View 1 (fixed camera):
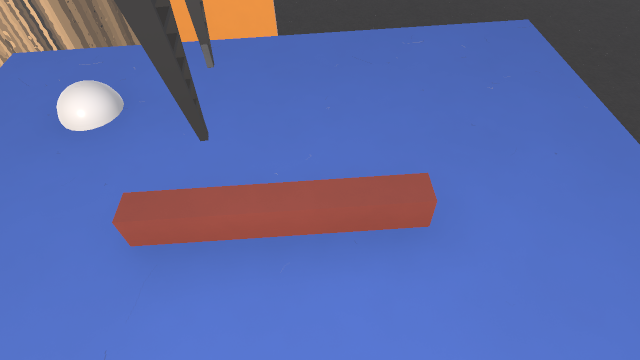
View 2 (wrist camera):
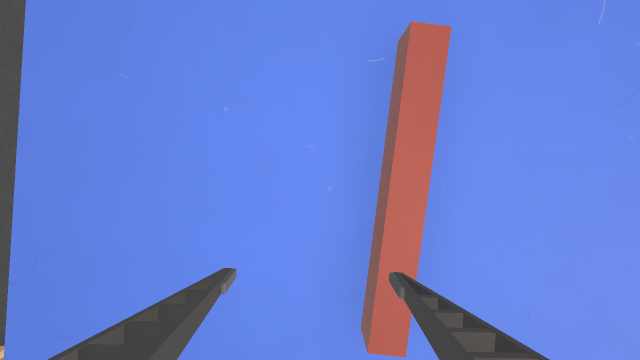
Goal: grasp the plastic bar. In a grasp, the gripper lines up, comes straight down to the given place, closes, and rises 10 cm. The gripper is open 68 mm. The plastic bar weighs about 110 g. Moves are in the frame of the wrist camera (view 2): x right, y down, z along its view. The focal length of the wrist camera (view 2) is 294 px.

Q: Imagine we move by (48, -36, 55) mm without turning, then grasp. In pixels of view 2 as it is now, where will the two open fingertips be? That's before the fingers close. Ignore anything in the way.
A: (337, 188) and (443, 191)

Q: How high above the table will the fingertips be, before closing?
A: 10 mm

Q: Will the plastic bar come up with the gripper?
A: Yes.

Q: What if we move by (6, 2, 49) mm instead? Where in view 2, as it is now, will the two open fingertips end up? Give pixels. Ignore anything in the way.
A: (269, 251) and (380, 254)

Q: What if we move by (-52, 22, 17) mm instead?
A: (143, 306) and (279, 309)
